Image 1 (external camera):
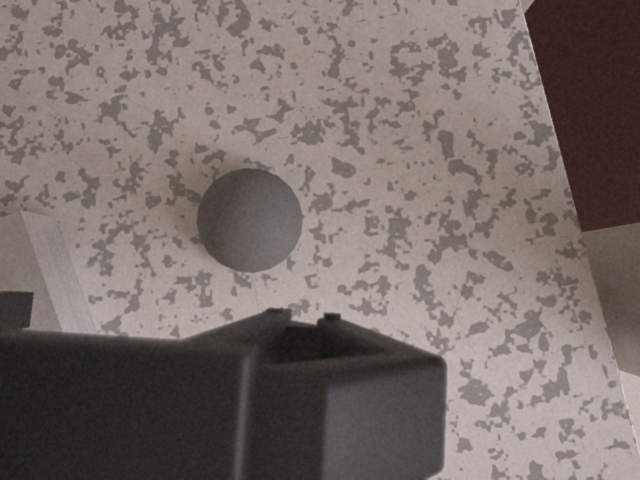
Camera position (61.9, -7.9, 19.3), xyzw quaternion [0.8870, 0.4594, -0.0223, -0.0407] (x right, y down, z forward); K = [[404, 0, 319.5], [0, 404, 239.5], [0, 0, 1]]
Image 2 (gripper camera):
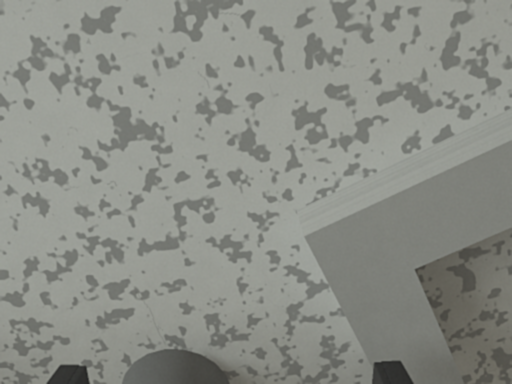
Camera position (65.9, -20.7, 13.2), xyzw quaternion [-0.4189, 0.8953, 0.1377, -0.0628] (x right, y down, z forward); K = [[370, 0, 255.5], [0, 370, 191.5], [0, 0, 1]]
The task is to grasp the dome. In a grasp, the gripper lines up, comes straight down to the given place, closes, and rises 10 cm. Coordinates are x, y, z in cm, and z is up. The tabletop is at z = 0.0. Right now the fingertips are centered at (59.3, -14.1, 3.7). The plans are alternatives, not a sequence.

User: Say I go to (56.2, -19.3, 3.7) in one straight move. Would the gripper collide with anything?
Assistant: No.

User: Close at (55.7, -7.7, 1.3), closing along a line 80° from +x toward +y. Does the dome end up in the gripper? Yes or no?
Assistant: No
